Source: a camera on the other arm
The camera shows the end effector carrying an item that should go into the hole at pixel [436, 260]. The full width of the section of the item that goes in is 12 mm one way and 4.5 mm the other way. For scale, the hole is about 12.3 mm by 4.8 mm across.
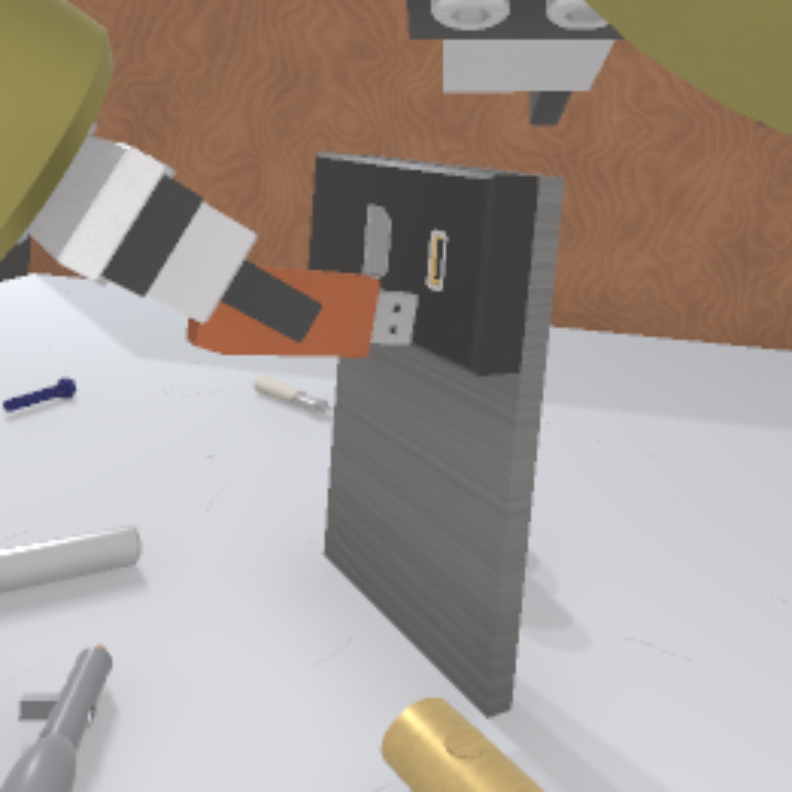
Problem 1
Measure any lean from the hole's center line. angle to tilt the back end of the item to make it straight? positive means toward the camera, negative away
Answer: -2.8°

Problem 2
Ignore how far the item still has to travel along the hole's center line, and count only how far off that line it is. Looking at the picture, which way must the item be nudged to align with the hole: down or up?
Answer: Up

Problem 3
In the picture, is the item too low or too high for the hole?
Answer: It's too low in the picture.

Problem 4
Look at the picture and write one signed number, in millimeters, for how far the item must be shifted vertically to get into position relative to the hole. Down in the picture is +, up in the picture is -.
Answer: -14 mm

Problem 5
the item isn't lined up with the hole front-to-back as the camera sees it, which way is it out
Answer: back, away from the camera

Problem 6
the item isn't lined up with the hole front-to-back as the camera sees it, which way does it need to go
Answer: forward, toward the camera

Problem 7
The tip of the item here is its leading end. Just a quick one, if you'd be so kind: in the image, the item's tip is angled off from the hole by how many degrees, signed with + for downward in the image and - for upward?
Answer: +4.9°

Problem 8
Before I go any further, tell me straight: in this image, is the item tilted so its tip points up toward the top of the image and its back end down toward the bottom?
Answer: No

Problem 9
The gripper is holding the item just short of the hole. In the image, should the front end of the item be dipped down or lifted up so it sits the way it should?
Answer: up
